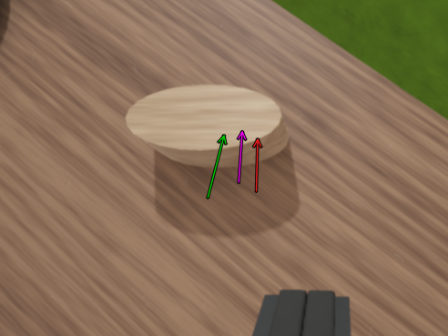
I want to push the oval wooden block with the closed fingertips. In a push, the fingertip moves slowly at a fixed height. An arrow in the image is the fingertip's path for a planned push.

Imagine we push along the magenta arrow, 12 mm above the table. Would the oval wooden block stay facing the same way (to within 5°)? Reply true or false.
false

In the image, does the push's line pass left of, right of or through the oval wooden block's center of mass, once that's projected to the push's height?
Right of it

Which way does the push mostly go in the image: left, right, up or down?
up

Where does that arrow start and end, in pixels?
From [238, 182] to [242, 131]
